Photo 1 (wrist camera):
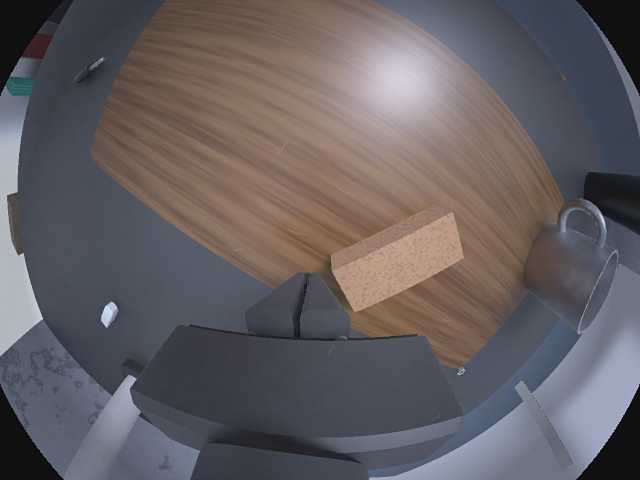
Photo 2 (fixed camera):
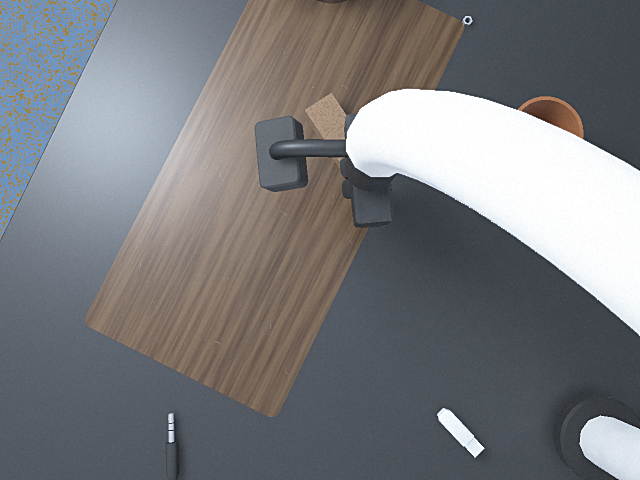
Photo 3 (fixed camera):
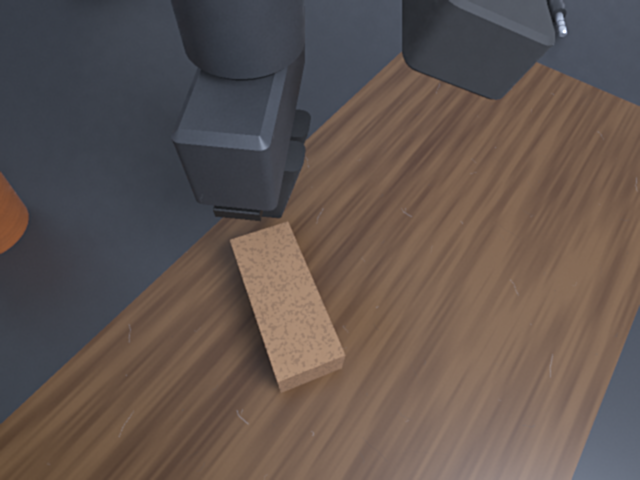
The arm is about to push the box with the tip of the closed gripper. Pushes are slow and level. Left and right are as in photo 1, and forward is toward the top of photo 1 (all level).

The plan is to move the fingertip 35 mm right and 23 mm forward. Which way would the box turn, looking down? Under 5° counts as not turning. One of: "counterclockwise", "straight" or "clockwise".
clockwise
